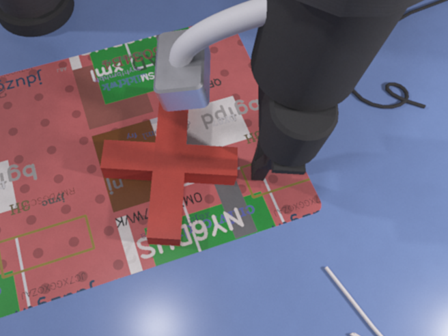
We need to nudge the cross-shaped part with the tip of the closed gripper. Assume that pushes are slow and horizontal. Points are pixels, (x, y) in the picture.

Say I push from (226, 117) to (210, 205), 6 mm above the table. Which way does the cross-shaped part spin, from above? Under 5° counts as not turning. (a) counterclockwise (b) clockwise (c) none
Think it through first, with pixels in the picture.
In the picture, it goes mostly down.
The center of mass is at (169, 162).
The push's line passes right of the center of mass.
Pushing down, right of the center of mass, turns it clockwise.
Answer: b
